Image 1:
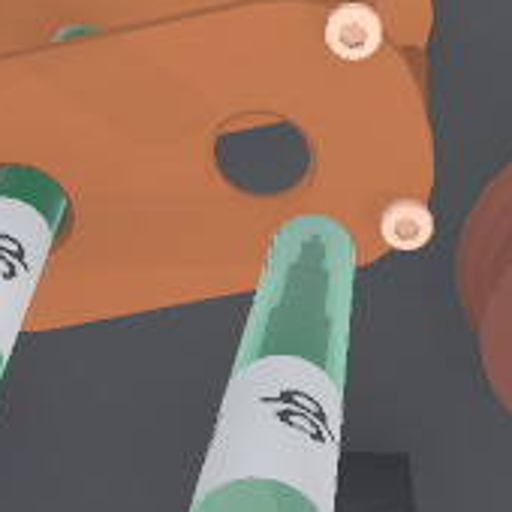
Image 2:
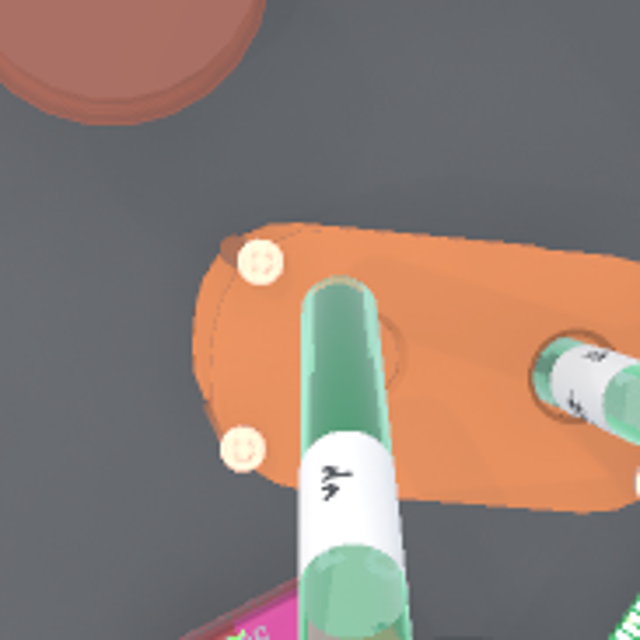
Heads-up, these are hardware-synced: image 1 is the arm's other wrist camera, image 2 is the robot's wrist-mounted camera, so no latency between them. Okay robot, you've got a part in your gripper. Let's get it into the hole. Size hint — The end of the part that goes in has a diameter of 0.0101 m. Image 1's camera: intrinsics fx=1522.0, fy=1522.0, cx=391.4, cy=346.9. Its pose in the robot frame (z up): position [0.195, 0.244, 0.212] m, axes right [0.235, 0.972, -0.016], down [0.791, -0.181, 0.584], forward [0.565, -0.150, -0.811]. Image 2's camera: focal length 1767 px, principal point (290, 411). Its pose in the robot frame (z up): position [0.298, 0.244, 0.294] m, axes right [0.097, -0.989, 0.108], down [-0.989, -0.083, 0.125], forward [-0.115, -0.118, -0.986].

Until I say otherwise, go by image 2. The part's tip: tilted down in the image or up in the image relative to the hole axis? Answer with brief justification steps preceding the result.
Tip at (339, 309)
50 mm back along its center line: (346, 467)
If it were straight, that would be at (403, 341)
The difference has a component of 127.8 px down in the image
At about 9.26 px/mm, that's 127.8 / 9.26 = 13.8 mm
Its rear end leans asin(13.8 / 50) = 16° that way, so its tip points up in the image
Answer: Up
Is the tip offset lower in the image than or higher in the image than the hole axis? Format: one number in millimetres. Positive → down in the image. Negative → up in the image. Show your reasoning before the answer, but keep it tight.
Tip at (339, 309), hole at (359, 358)
Gap along the axis ≈ 11.8 mm
Pushed straight in, it lands at (327, 303)
Its miss has a component of 54.6 px up in the image
Scale that way ≈ 7.06 px/mm
Offset = 54.6 / 7.06 = 7.7 mm
Answer: -7.7
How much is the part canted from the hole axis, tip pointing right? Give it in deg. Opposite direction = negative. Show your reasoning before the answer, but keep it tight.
Tip at (339, 309)
50 mm back along its center line: (346, 467)
If it were straight, that would be at (403, 341)
The difference has a component of 52.2 px left
At about 9.28 px/mm, that's 52.2 / 9.28 = 5.6 mm
Its rear end leans asin(5.6 / 50) = 6° that way, so its tip points right
Answer: 6
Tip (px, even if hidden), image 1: (312, 254)
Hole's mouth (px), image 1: (260, 161)
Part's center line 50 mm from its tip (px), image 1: (283, 404)
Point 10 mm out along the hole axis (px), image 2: (370, 365)
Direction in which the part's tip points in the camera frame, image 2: [0.01, -0.39, 0.92]
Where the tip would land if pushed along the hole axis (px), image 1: (317, 203)
